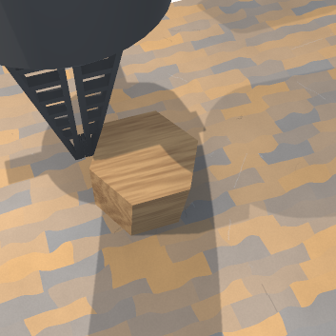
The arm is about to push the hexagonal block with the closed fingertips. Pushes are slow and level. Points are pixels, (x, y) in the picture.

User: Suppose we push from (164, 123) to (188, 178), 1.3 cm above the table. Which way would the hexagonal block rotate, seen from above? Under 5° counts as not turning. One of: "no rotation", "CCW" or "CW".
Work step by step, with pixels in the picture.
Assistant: In the picture, it goes mostly down.
The center of mass is at (142, 174). Projected to the push's height, it's at (142, 180).
The push's line passes right of the center of mass.
Pushing down, right of the center of mass, turns it clockwise.
Answer: CW
